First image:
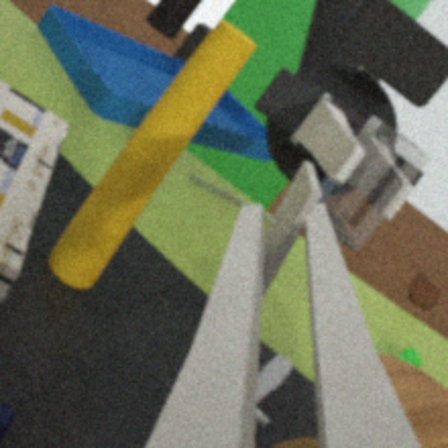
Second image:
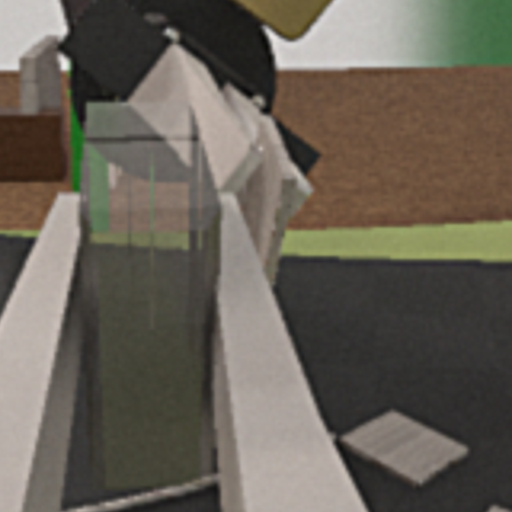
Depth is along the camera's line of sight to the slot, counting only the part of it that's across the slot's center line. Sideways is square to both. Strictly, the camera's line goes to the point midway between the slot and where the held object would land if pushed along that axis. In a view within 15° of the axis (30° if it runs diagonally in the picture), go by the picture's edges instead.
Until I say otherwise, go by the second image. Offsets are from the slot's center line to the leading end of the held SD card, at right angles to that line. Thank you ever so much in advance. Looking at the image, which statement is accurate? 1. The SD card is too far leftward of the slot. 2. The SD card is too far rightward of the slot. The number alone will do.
2
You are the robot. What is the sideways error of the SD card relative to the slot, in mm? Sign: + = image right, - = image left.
+19.2 mm
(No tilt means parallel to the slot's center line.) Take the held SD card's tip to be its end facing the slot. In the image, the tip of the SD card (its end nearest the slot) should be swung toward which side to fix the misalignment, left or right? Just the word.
right
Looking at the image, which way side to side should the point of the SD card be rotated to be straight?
Right
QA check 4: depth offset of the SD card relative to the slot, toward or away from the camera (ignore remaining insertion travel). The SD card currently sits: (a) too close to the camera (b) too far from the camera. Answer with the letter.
b
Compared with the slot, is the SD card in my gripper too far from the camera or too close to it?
It's too far from the camera.
